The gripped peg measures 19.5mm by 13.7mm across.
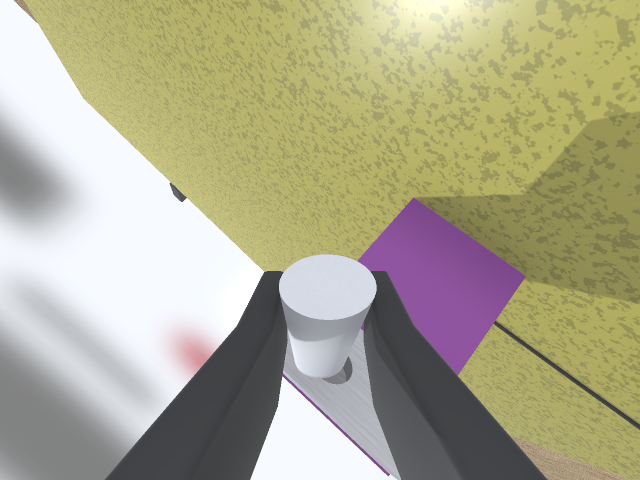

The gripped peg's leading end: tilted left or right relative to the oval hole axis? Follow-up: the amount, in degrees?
left, 1 deg
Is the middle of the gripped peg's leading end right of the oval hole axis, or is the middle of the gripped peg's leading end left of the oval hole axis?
left
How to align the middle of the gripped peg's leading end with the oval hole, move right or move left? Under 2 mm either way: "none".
right
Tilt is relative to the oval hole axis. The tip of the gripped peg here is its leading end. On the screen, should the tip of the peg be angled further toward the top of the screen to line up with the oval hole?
Yes
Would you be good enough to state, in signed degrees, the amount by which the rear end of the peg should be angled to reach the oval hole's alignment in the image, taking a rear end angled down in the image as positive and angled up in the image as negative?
+2°
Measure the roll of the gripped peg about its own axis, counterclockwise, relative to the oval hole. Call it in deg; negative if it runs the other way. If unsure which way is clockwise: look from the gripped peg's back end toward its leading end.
+41
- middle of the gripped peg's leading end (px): (319, 359)
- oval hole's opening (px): (329, 361)
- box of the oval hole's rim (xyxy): [307, 339, 352, 384]
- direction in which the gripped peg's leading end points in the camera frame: [-0.02, 0.45, 0.89]
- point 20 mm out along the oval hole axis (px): (331, 353)
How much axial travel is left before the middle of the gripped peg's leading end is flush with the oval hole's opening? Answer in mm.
Unclear from nearly end-on: about 0 to 5 mm. A look from the side would settle it.
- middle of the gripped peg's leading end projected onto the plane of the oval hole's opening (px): (319, 359)
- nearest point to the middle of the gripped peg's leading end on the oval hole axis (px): (329, 361)
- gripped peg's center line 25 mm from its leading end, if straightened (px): (319, 349)
